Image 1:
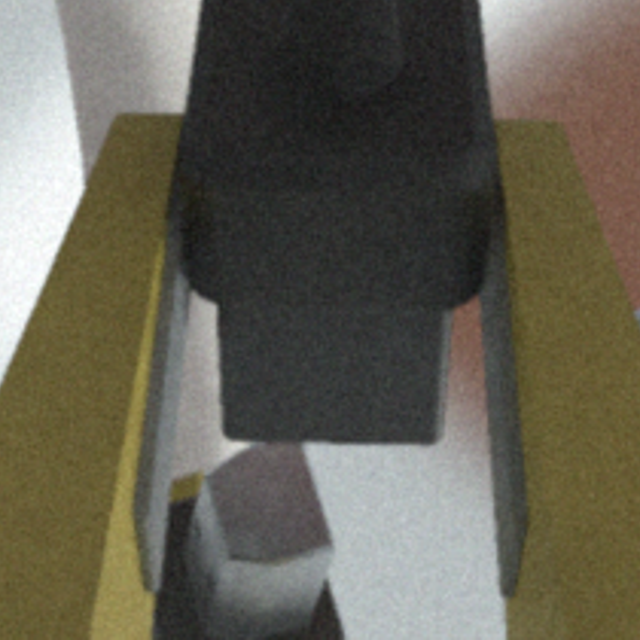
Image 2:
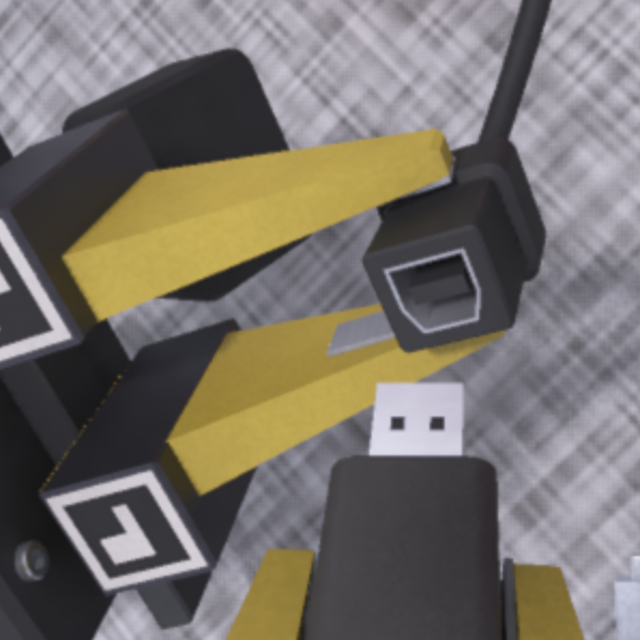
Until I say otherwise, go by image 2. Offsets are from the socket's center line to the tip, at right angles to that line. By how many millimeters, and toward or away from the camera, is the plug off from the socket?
3.5 mm away from the camera.

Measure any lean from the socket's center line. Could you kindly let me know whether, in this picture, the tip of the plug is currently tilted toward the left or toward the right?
The tip is tilted toward the left.

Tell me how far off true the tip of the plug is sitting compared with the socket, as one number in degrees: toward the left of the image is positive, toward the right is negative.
10°

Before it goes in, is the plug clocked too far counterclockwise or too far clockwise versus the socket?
clockwise

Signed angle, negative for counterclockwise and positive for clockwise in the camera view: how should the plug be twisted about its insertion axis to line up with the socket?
-20°

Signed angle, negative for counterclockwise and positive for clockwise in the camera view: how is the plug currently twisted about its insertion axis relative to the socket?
20°

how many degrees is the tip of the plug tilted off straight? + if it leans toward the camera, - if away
+5°

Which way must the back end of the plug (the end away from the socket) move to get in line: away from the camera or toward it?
Toward it

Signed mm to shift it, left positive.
2.4 mm

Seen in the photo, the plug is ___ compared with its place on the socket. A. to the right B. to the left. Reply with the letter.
A
